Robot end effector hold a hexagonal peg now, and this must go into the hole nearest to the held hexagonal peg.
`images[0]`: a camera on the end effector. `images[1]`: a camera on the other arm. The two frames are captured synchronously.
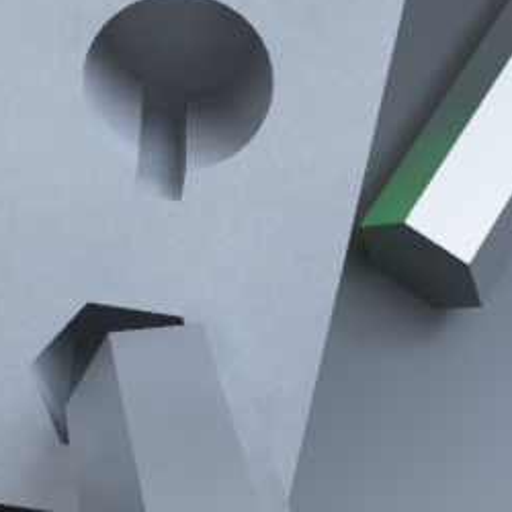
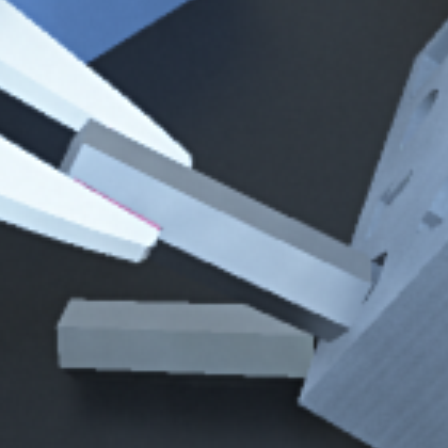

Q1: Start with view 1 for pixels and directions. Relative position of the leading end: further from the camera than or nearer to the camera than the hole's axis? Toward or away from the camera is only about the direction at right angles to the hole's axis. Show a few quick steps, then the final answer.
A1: View 1: leading end at (157, 397), hole at (121, 381)
View 2: leading end at (349, 299), hole at (361, 290)
Let g be the gap along the axis, d the offset away from view 1's camera, and s the offset to the right in view 1
s ≈ 3.9 mm
In view 1 it looks 1.5 mm out along the axis: 0.52 g + 0.86 d - 0.02 s = 1.5
In view 2 it looks 1.0 mm out along the axis: 0.98 g + 0.12 d - 0.18 s = 1.0
Solving: g = 1.6 mm, d = 0.8 mm
Answer: Further
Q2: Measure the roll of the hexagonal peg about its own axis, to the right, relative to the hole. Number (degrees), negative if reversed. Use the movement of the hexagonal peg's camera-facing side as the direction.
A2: -11
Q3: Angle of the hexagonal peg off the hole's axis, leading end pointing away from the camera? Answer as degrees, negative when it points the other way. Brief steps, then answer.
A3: If it were straight, the hexagonal peg would be seen about 32° from end-on
It's seen about 34° from end-on
Its rear end leans 34 - 32 = 2° further from the camera, so its leading end points nearer to the camera
Answer: -2
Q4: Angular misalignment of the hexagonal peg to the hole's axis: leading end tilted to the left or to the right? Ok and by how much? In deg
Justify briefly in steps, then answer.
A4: Leading end at (157, 397)
10 mm back along its center line: (171, 453)
If it were straight, that would be at (155, 451)
The difference has a component of 15.5 px to the right
At about 9.95 px/mm, that's 15.5 / 9.95 = 1.6 mm
Its rear end leans asin(1.6 / 10) = 9° that way, so its leading end points to the left
Answer: Left, 9°
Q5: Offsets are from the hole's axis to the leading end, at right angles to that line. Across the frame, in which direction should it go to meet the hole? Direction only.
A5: left
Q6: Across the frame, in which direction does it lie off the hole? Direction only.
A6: right
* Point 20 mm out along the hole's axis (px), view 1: (113, 491)
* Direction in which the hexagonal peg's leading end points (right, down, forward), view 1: [-0.18, -0.35, 0.92]
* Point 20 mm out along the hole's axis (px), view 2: (280, 240)
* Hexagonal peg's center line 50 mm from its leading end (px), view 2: (133, 196)
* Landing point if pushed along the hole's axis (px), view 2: (356, 304)
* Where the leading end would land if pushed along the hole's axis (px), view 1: (157, 389)
